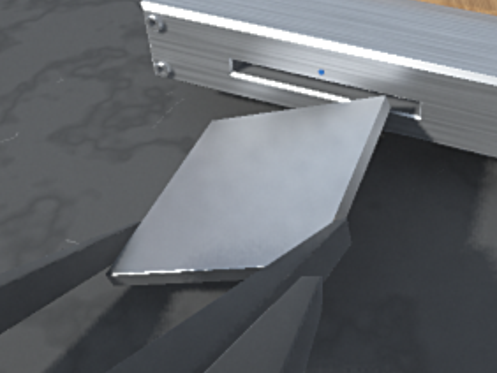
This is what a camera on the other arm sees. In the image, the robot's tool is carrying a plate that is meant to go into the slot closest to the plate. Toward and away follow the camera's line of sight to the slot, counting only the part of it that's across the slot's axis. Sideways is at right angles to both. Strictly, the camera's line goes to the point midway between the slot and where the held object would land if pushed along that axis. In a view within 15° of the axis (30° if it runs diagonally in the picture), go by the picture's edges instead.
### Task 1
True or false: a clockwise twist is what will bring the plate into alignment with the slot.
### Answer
True

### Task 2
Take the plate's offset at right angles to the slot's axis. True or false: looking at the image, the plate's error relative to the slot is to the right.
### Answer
False

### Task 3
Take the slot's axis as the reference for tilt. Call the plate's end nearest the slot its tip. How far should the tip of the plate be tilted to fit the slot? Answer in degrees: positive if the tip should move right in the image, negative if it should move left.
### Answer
+5°

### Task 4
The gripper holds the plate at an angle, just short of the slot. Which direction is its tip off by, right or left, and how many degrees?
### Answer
Left, 5 degrees

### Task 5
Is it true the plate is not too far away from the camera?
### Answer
No
